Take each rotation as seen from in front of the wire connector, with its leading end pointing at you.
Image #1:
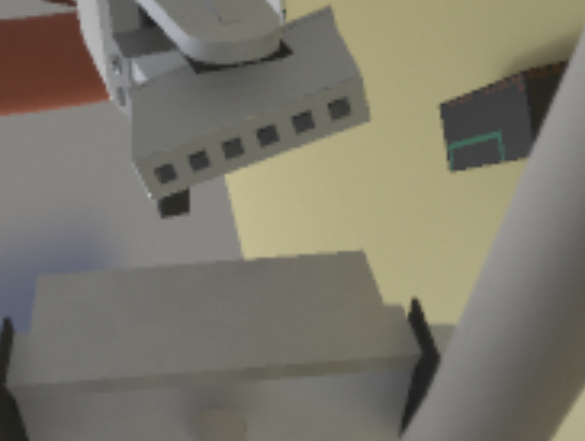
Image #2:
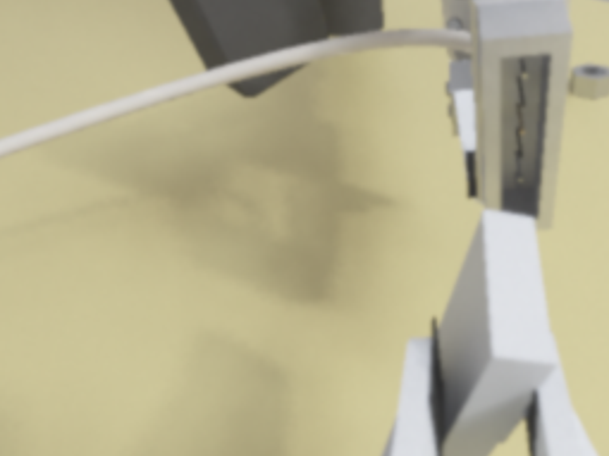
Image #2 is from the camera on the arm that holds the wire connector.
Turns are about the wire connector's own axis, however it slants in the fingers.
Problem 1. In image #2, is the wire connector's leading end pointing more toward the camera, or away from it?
away

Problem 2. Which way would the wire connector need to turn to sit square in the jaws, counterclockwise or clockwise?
clockwise

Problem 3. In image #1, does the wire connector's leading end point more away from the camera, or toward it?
toward
